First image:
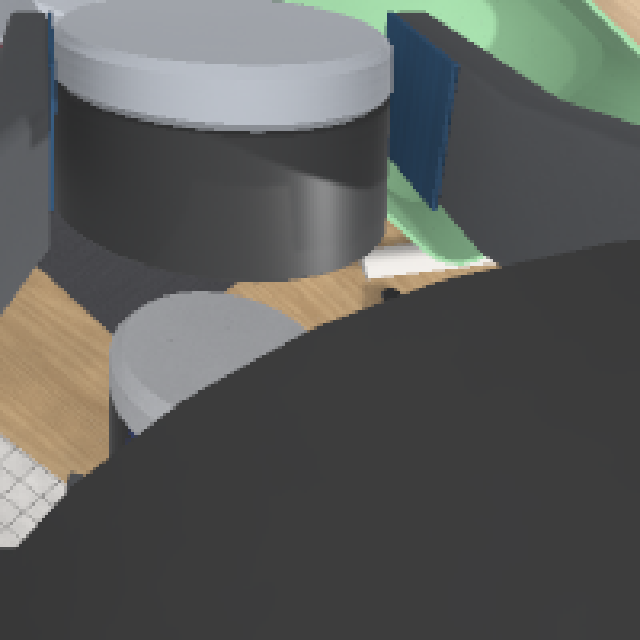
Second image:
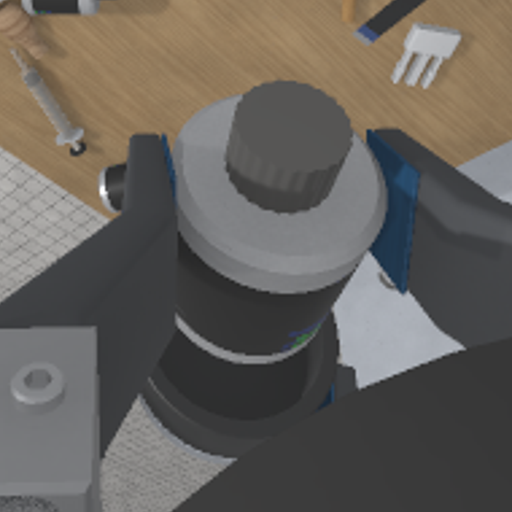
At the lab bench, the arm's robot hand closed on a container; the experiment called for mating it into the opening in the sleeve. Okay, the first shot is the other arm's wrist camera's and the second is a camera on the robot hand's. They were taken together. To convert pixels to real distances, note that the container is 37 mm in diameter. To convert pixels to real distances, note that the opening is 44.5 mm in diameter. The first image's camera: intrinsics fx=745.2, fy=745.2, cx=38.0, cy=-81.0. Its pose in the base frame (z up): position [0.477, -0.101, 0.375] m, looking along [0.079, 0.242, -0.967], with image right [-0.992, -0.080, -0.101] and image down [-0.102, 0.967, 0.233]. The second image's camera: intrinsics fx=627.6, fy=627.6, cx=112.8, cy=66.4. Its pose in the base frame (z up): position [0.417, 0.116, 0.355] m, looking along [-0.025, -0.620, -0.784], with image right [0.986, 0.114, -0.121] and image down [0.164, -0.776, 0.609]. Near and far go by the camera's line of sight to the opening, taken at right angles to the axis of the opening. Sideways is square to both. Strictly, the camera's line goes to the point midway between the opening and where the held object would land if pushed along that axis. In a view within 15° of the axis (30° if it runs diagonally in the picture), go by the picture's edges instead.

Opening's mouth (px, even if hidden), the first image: (210, 193)
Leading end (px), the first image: (222, 349)
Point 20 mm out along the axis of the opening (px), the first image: (208, 310)
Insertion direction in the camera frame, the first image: [0.00, -1.00, -0.08]
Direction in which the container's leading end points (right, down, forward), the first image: [0.00, -1.00, -0.08]
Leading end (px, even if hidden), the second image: (240, 280)
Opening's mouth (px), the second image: (234, 322)
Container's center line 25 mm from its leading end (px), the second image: (259, 224)
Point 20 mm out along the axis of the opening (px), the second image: (246, 289)
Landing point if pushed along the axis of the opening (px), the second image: (225, 324)
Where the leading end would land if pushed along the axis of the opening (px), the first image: (225, 196)

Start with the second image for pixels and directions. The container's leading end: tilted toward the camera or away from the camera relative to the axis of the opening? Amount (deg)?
0.0°
